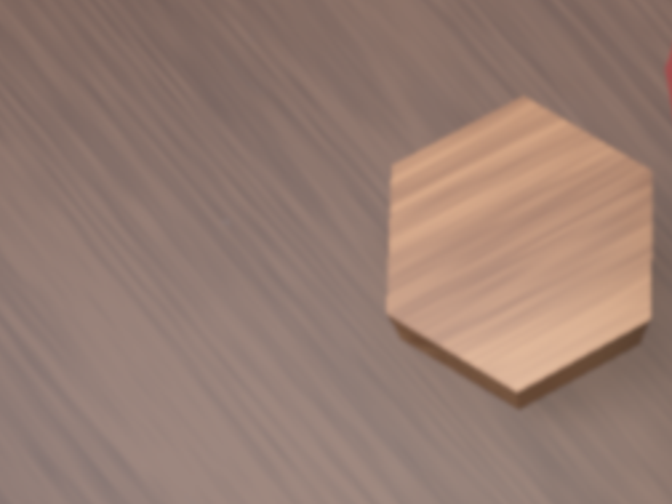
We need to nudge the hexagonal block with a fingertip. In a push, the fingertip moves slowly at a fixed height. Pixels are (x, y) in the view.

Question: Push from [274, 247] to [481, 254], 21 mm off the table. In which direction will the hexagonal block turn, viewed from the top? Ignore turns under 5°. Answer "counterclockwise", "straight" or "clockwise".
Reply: straight
